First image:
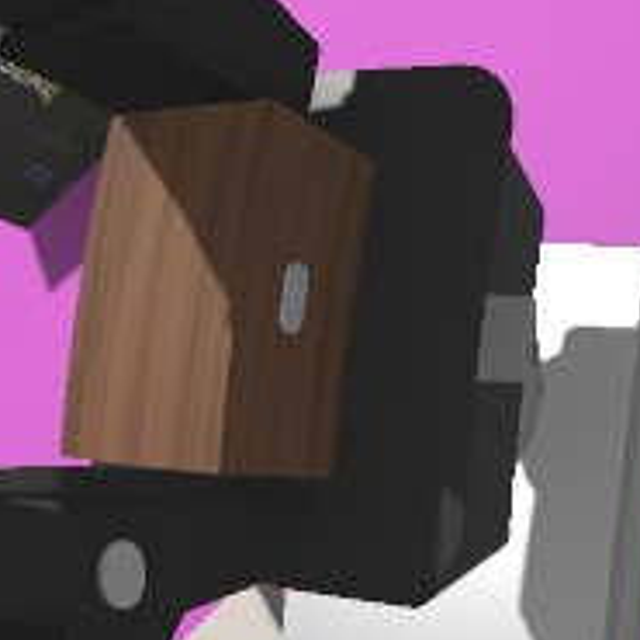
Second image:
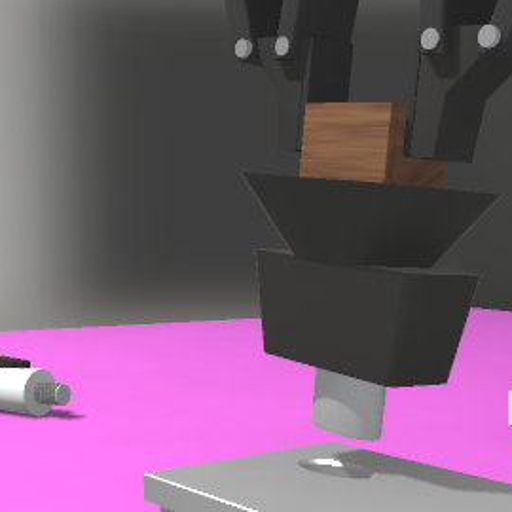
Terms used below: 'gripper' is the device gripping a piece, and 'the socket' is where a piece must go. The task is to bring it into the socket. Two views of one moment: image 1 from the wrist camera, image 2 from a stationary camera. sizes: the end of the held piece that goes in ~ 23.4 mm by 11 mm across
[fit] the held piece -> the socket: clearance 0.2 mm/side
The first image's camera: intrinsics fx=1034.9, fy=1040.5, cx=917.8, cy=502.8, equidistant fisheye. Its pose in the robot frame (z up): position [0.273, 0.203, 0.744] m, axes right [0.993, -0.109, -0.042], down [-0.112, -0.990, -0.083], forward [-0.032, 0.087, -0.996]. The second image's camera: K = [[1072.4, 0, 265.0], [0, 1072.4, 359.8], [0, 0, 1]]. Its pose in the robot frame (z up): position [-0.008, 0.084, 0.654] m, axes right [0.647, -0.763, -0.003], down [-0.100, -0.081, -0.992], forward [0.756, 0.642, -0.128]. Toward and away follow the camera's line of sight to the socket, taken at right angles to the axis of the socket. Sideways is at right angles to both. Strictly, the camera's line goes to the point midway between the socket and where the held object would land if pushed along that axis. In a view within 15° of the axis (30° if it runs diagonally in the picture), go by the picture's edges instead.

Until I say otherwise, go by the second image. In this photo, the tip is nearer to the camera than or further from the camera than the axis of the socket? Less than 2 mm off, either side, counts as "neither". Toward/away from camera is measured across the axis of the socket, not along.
Further
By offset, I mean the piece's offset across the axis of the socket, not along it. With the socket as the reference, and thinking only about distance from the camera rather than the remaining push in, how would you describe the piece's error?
Further from the camera than the target
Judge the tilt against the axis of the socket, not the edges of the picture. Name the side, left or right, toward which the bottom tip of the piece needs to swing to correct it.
right
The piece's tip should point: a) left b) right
b
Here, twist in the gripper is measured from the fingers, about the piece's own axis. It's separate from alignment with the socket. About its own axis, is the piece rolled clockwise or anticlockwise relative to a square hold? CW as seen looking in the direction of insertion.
Clockwise
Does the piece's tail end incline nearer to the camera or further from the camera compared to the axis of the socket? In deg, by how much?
Nearer, 1 degree
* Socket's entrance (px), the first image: (504, 397)
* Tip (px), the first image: (503, 382)
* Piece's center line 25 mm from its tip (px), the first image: (430, 361)
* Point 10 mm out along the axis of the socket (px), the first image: (477, 385)
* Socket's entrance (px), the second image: (336, 468)
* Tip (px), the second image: (345, 430)
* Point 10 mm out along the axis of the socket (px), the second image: (336, 429)
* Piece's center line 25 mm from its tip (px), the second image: (354, 332)
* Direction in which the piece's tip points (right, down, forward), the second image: [-0.08, 0.98, 0.16]
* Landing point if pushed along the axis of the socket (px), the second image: (344, 465)
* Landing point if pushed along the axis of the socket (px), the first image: (526, 393)
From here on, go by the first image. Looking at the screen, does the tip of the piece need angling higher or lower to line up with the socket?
Lower
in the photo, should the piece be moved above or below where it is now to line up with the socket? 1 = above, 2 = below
2
